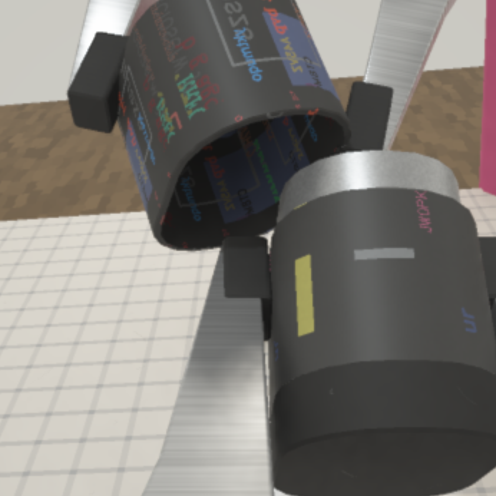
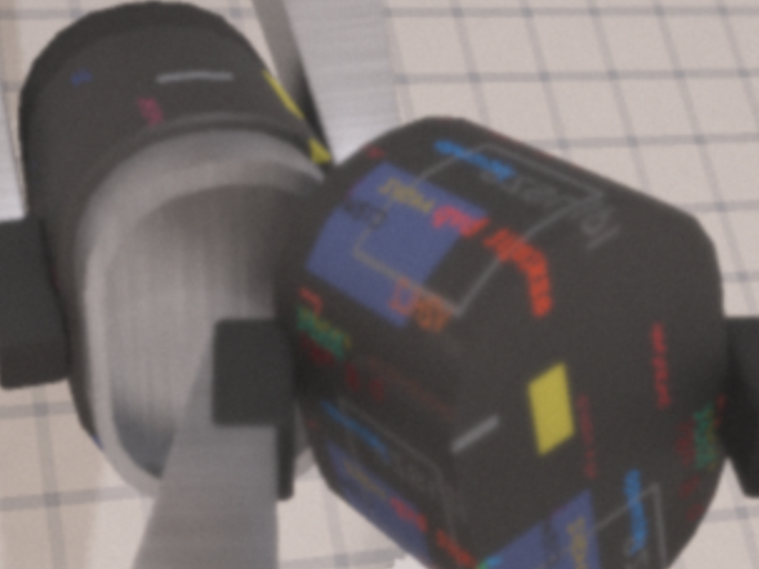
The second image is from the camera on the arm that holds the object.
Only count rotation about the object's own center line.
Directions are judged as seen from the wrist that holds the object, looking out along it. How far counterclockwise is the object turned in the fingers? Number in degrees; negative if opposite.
16

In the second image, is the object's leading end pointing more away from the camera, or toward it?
Away

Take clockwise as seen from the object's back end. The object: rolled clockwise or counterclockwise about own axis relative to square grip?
Counterclockwise
